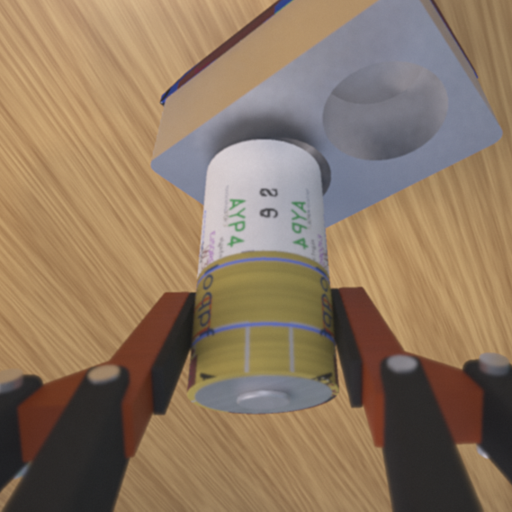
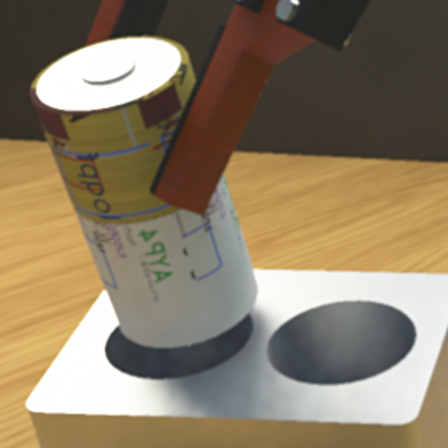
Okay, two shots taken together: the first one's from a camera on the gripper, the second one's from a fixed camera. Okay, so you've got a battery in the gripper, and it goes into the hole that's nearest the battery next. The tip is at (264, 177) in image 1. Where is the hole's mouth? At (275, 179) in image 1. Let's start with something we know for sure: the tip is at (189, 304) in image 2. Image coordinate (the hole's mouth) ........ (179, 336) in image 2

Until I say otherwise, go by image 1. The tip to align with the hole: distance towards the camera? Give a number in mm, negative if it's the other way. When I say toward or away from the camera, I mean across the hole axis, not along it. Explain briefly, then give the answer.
Image 1: tip at (264, 177), hole at (275, 179)
Image 2: tip at (189, 304), hole at (179, 336)
Let g be the gap along the axis, d the offset away from image 1's camera, and s the offset to the right in image 1
s ≈ -3.4 mm
In image 1 it looks -0.7 mm out along the axis: 0.72 g + 0.69 d + 0.01 s = -0.7
In image 2 it looks 6.8 mm out along the axis: 0.85 g - 0.21 d - 0.49 s = 6.8
Solving: g = 4.6 mm, d = -5.8 mm
Answer: -5.8
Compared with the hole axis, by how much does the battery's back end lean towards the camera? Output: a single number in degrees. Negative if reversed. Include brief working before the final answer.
If it were straight, the battery would be seen about 46° from end-on
It's seen about 52° from end-on
Its back end leans 52 - 46 = 6° away from the camera, so its tip points towards the camera
Answer: -6
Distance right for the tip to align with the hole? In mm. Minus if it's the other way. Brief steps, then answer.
Tip at (264, 177), hole at (275, 179)
Gap along the axis ≈ 4.6 mm
Pushed straight in, it lands at (264, 166)
Its miss has a component of 11.4 px left
Scale that way ≈ 3.31 px/mm
Offset = 11.4 / 3.31 = 3.4 mm
Answer: +3.4
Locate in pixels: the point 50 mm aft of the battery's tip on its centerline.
(264, 346)
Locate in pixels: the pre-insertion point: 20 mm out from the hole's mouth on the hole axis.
(276, 231)
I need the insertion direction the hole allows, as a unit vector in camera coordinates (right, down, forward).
[-0.04, -0.73, 0.68]
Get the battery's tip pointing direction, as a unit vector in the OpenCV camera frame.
[-0.04, -0.80, 0.60]
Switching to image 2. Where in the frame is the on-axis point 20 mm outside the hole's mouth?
(161, 262)
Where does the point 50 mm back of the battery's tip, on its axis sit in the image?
(125, 118)
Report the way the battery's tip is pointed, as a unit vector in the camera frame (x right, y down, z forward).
[0.12, 0.78, 0.61]
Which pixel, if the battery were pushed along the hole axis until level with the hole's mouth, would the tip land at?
(192, 320)
